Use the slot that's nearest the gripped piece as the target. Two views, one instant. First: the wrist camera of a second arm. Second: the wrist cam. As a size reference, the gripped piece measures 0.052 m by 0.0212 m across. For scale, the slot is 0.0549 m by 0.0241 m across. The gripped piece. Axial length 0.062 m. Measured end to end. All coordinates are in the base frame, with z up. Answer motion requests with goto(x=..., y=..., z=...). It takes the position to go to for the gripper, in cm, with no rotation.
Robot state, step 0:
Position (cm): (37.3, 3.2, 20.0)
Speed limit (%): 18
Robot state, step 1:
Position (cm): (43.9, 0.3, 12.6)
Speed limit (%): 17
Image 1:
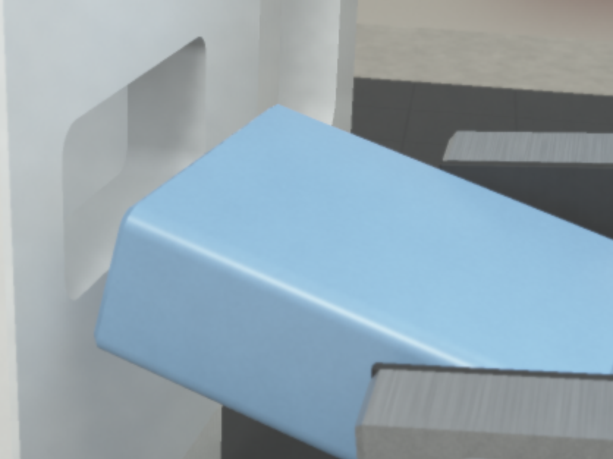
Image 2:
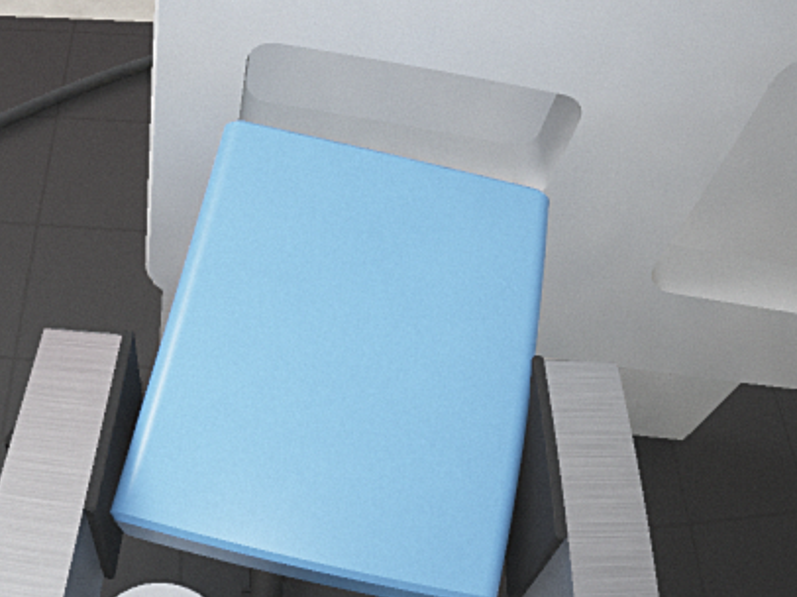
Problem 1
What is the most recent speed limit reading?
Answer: 17%

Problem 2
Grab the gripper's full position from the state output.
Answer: (43.9, 0.3, 12.6)

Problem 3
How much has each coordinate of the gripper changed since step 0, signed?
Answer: (6.6, -2.9, -7.4)
